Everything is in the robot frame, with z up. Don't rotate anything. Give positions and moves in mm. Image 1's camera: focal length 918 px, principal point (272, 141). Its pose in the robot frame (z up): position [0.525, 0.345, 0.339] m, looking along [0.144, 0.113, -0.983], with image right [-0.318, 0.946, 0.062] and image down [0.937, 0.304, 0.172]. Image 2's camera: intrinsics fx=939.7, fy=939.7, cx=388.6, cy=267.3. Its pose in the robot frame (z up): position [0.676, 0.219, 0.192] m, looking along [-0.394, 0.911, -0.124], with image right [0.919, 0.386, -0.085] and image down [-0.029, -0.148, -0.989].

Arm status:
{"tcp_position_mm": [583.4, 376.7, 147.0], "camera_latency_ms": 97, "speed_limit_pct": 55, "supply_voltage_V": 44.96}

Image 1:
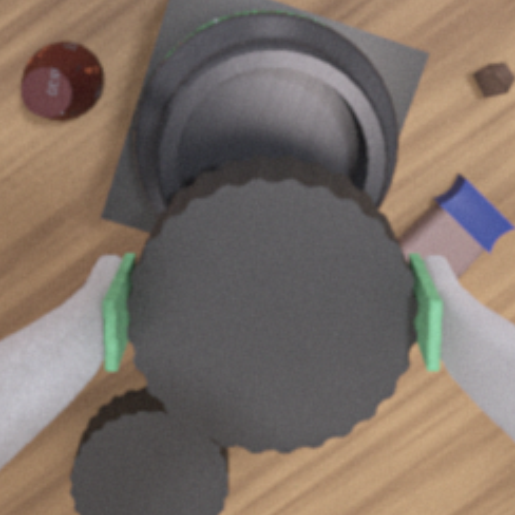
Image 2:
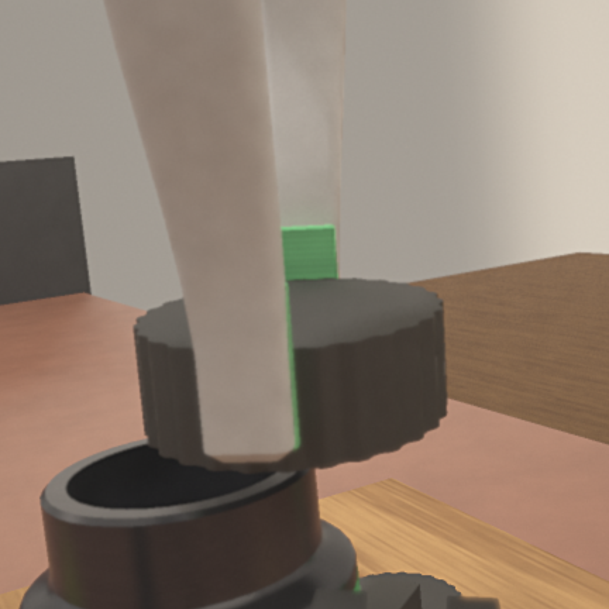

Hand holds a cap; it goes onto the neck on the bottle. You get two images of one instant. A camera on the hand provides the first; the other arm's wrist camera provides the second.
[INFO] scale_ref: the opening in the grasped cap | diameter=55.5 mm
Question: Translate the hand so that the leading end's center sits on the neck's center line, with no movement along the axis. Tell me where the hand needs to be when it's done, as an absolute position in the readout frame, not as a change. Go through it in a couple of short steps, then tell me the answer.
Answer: Now at [583.4, 376.7, 147.0]
Move by [-24.4, -7.3, 0.0]
x: 583.4 - 24.4 = 559.0
y: 376.7 - 7.3 = 369.4
z: 147.0 + 0.0 = 147.0
=> [559.0, 369.4, 147.0]

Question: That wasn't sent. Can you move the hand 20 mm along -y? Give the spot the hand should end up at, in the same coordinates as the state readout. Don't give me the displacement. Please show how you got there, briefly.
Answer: Now at [583.4, 376.7, 147.0]
Move by [0.0, -20.0, 0.0]
x: 583.4 + 0.0 = 583.4
y: 376.7 - 20.0 = 356.7
z: 147.0 + 0.0 = 147.0
=> [583.4, 356.7, 147.0]

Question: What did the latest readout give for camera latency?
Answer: 97 ms
